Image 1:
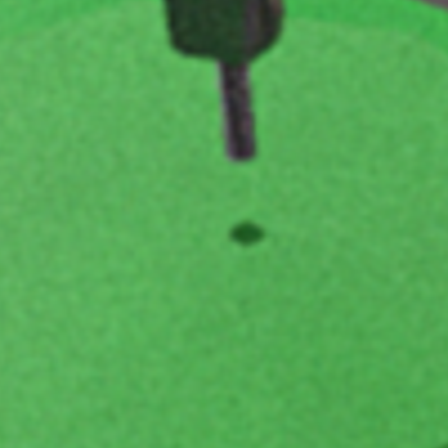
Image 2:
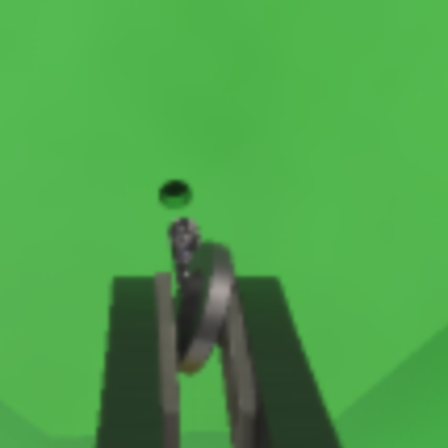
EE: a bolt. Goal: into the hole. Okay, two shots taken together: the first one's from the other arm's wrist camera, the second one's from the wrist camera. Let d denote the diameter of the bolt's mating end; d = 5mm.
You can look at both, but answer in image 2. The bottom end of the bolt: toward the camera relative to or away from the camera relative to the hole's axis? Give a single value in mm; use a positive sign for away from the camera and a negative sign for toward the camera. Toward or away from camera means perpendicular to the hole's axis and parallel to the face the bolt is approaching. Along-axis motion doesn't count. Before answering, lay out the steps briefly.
Image 2: tip at [183, 230], hole at [175, 194]
Image 1: tip at [241, 155], hole at [247, 233]
Let g be the gap along the axis, d the offset away from image 2's camera, and s the offset to the right in image 2
s ≈ 0.7 mm
In image 2 it looks 5.7 mm out along the axis: 0.45 g + 0.89 d = 5.7
In image 1 it looks 11.4 mm out along the axis: 0.79 g - 0.15 d + 0.59 s = 11.4
Solving: g = 13.8 mm, d = -0.6 mm
=> -0.6

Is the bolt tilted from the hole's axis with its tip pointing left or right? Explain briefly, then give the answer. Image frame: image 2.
Tip at [183, 230]
30 mm back along its center line: [202, 325]
If it were straight, that would be at [193, 336]
The difference has a component of 10.0 px right
At about 7.42 px/mm, that's 10.0 / 7.42 = 1.3 mm
Its tail end leans asin(1.3 / 30) = 2° that way, so its tip points left
=> left

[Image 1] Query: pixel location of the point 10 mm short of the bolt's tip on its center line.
[235, 94]

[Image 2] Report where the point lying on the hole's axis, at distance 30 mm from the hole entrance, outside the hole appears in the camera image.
[183, 287]

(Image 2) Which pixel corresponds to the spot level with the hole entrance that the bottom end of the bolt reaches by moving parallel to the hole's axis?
[179, 191]

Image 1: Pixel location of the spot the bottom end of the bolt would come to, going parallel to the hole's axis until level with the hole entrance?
[244, 230]

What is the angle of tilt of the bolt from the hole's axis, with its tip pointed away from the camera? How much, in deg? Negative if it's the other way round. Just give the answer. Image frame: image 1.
-3

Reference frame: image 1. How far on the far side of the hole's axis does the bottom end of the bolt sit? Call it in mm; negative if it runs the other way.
0.9
